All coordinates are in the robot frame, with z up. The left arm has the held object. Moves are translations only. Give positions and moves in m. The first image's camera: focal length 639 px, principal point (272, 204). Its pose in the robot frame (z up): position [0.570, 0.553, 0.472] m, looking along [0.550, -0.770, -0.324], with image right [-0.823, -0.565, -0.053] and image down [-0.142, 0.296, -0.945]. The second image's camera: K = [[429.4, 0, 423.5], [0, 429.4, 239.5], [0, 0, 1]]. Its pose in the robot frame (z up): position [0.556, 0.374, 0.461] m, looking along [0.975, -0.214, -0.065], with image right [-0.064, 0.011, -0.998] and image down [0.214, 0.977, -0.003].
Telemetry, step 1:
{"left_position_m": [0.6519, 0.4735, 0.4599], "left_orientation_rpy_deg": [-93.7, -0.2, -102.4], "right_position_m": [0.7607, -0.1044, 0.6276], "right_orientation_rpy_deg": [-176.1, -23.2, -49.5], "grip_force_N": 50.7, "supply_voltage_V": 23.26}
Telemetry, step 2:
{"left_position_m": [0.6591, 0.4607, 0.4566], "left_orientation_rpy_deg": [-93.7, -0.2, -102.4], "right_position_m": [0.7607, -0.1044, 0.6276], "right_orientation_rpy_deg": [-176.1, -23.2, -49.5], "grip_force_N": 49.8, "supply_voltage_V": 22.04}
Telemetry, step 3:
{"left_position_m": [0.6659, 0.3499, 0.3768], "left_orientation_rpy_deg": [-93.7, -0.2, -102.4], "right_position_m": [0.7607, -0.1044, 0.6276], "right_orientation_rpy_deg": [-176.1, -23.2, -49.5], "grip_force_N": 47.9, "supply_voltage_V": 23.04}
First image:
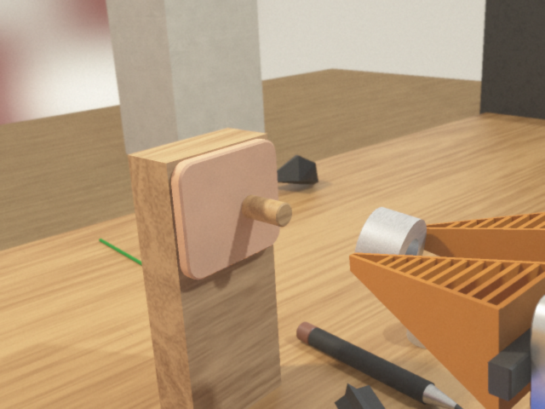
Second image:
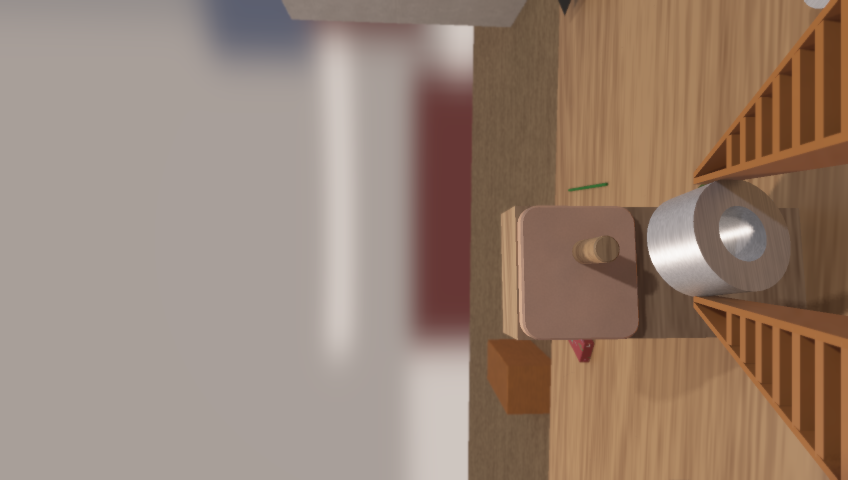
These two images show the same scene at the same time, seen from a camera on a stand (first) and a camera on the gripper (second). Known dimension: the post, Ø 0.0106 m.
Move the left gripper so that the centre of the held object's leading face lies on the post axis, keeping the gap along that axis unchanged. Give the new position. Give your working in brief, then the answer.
Now at [0.6659, 0.3499, 0.3768]
Move by [-0.0003, -0.0020, 0.0016]
x: 0.6659 - 0.0003 = 0.6656
y: 0.3499 - 0.0020 = 0.3479
z: 0.3768 + 0.0016 = 0.3784
Answer: [0.6656, 0.3479, 0.3784]
